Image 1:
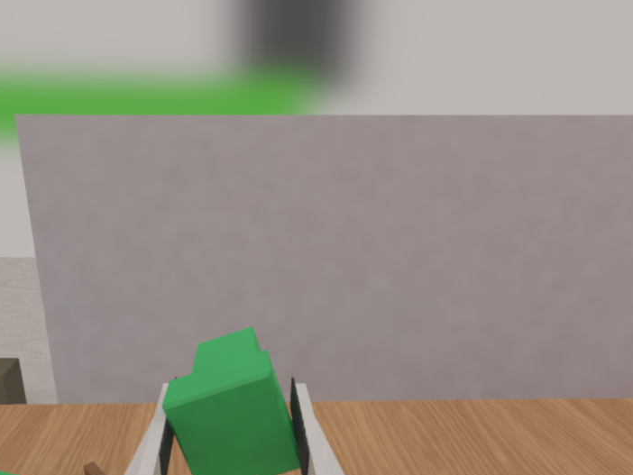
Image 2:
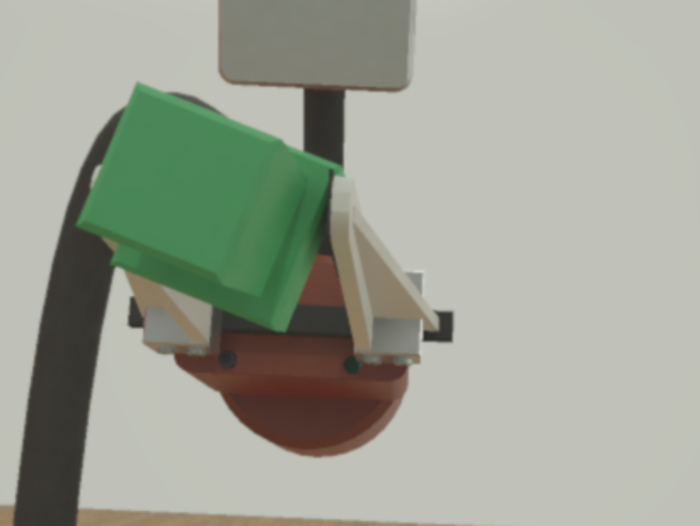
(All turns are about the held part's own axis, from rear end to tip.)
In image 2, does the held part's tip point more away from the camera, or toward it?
toward
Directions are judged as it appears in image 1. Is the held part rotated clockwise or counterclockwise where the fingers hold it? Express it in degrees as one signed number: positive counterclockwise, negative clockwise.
19
